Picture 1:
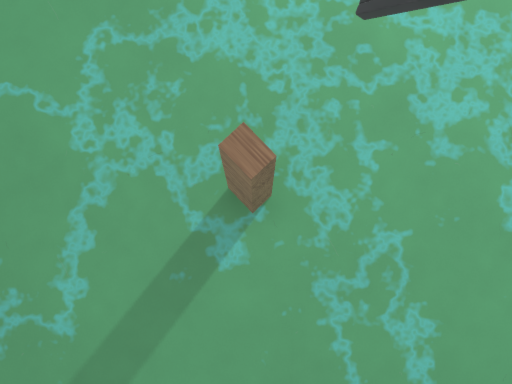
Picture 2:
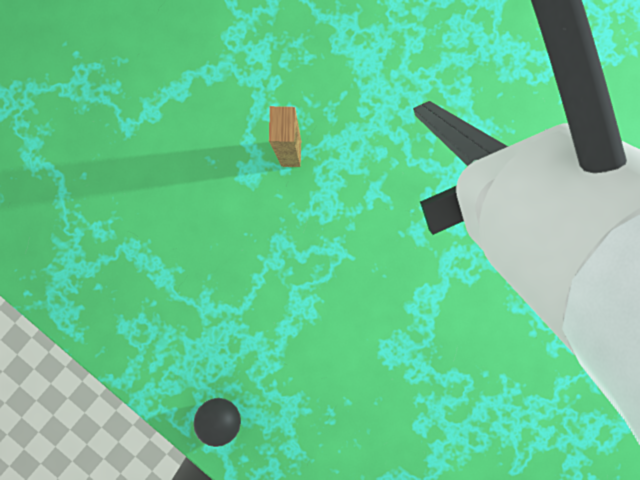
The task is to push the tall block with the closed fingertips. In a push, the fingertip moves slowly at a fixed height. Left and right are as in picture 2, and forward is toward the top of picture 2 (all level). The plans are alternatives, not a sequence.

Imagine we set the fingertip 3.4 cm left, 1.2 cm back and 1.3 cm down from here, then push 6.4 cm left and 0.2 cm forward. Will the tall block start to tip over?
Yes

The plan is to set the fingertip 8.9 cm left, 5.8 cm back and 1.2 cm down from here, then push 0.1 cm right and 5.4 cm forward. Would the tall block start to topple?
Yes.
